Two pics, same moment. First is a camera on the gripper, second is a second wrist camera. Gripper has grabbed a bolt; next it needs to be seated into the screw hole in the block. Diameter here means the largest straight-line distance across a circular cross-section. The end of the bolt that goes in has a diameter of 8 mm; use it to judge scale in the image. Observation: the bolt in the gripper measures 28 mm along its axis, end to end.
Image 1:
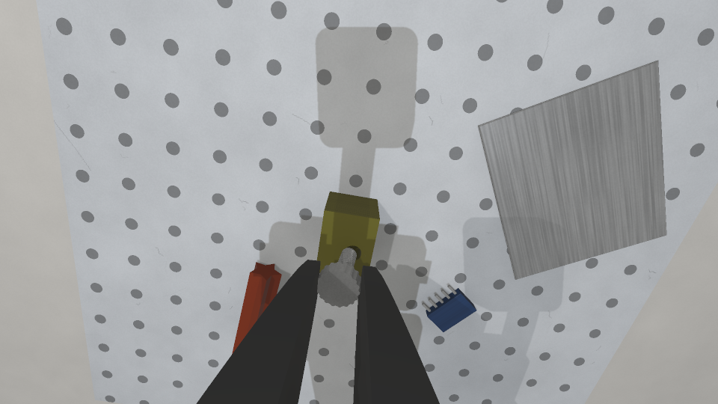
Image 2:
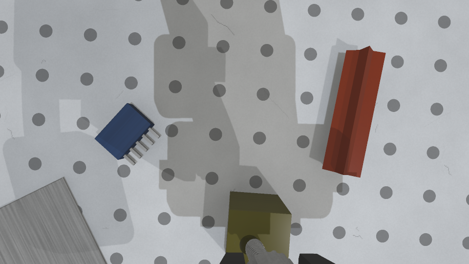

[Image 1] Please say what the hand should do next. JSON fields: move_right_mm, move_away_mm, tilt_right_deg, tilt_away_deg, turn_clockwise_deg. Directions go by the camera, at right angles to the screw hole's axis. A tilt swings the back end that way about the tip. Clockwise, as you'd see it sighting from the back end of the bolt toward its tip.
{"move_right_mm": 1.8, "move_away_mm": 0.3, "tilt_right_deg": 8, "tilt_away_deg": -3, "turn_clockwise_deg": 0}
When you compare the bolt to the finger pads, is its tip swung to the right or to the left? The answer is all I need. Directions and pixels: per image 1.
Right
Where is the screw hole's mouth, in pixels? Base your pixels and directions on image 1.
(352, 253)
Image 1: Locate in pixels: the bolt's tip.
(349, 254)
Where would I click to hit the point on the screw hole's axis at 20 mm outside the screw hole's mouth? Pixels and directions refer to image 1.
(351, 275)
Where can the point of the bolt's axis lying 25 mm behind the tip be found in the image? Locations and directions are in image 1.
(339, 284)
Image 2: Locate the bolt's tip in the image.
(253, 247)
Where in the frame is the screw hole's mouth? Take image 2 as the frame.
(249, 245)
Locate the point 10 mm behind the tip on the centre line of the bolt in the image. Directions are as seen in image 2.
(260, 260)
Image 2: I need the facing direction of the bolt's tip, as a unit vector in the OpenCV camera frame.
[-0.14, 0.05, 0.99]
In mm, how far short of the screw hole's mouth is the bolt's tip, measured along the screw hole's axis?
2 mm
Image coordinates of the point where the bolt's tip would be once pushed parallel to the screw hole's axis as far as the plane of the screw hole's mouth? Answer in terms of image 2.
(253, 245)
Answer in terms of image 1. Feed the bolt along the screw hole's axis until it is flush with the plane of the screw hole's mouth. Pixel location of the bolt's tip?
(349, 252)
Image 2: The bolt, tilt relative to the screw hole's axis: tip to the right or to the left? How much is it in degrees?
Left, 8.0 degrees
